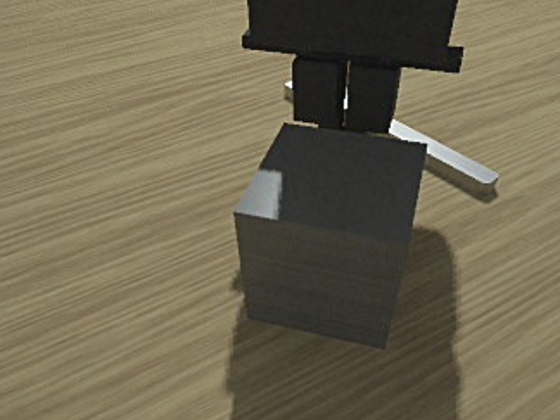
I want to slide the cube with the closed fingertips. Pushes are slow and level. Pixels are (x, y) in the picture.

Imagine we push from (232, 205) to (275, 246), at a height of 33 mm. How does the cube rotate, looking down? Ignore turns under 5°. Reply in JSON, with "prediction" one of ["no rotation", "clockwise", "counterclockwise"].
{"prediction": "counterclockwise"}
